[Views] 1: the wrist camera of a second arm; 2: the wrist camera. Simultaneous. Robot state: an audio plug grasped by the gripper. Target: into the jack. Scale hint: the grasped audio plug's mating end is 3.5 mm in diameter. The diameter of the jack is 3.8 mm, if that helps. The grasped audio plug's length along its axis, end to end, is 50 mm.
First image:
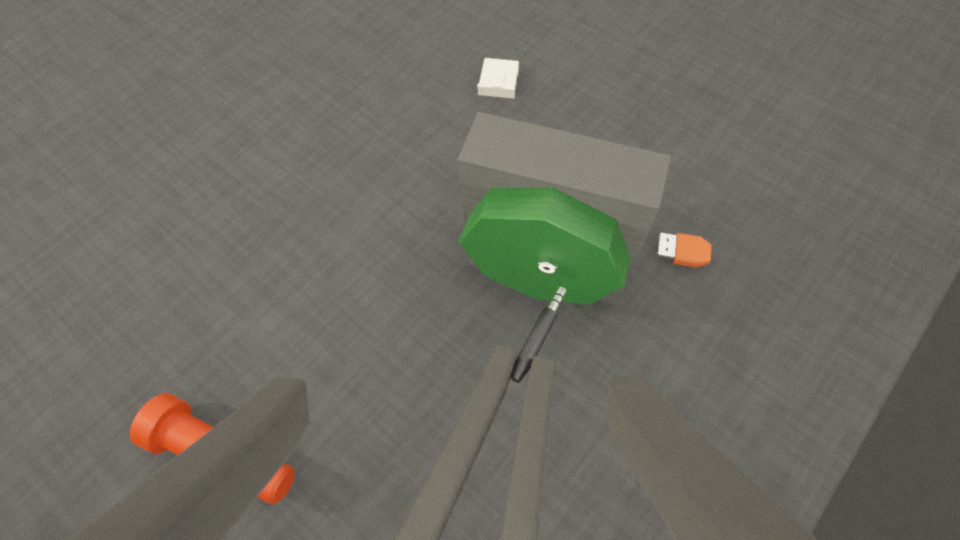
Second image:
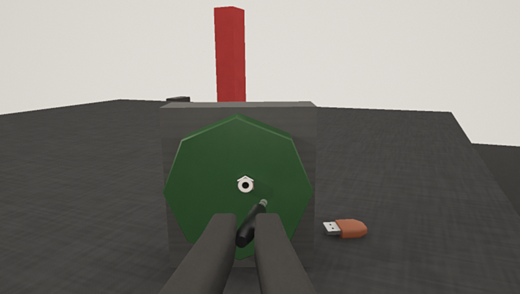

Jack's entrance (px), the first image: [546, 268]
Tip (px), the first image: [563, 288]
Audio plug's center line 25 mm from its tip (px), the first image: [540, 332]
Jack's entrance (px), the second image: [245, 185]
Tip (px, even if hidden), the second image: [263, 202]
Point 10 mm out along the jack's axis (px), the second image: [244, 192]
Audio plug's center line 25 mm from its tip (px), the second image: [254, 219]
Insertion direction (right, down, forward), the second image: [0.01, -0.23, 0.97]
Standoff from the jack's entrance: 3.9 mm
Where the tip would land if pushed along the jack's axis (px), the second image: [263, 199]
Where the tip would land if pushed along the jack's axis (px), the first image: [565, 281]

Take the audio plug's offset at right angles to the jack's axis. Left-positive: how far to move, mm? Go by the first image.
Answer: 9.7 mm

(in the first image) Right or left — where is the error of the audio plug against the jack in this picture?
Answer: Right

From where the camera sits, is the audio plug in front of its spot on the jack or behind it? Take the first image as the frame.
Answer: behind

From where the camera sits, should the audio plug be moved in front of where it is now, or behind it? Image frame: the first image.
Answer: in front

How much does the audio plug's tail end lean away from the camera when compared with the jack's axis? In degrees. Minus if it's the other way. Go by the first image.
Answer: -4

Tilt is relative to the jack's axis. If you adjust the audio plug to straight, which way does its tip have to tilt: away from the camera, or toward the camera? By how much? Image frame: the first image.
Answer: Toward the camera, 4 degrees

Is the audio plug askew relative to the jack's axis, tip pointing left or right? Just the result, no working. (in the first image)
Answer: Right

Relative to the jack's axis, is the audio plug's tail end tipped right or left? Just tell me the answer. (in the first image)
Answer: Left
